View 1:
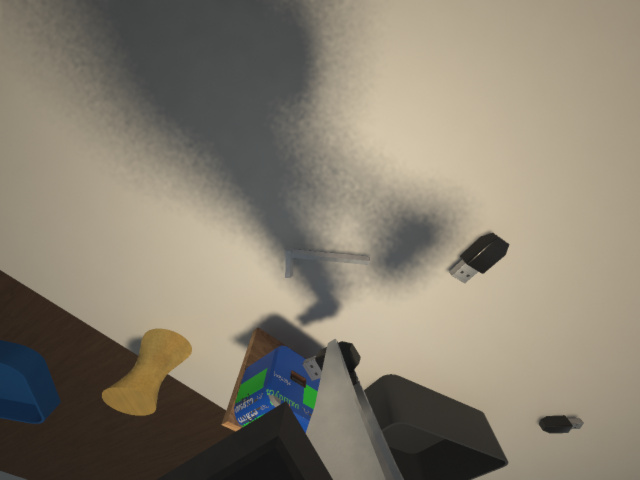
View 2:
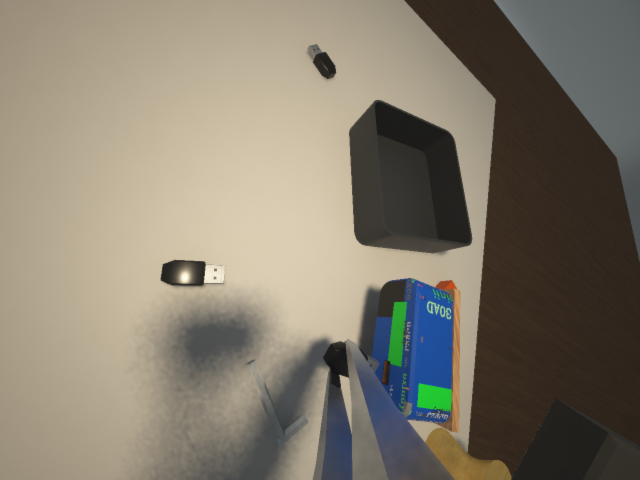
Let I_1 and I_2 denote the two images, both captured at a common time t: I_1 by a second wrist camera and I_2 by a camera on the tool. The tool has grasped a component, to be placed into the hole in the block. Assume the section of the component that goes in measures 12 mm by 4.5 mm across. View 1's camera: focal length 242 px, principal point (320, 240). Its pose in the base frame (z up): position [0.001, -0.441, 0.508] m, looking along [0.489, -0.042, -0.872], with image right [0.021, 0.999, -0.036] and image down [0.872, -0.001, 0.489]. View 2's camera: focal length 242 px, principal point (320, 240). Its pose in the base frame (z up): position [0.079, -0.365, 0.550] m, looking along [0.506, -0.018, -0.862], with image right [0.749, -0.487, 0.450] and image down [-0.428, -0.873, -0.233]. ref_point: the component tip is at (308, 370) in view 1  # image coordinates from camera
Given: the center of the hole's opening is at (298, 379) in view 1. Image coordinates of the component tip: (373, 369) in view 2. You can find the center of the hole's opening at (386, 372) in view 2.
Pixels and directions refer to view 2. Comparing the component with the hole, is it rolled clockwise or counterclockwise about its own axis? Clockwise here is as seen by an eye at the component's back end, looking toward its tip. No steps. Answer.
clockwise
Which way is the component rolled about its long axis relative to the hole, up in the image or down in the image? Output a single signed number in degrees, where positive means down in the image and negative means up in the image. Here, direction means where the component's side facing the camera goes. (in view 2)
+25
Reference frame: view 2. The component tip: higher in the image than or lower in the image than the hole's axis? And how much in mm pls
0.0 mm
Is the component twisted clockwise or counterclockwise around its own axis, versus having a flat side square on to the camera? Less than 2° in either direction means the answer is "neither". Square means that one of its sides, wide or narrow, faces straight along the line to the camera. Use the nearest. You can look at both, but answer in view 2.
clockwise
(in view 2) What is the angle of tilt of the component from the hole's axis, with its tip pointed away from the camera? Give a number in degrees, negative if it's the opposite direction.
+5
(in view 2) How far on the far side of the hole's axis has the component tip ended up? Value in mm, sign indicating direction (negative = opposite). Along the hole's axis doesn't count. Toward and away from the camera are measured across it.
+2.1
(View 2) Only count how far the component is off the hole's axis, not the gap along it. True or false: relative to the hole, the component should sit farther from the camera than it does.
False
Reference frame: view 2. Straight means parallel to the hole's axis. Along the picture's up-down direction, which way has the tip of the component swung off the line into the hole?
Downward
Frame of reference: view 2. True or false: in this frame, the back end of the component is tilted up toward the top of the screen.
True
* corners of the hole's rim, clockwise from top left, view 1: (291, 370), (305, 379), (305, 387), (290, 378)
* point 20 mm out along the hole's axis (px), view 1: (321, 366)
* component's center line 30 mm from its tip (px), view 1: (348, 355)
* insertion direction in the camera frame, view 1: [-0.72, 0.59, 0.36]
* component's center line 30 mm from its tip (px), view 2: (335, 356)
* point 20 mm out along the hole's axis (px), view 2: (360, 367)
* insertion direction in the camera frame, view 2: [0.87, 0.35, 0.36]
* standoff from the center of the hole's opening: 8.7 mm
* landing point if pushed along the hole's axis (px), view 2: (384, 371)
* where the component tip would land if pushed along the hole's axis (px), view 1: (298, 375)
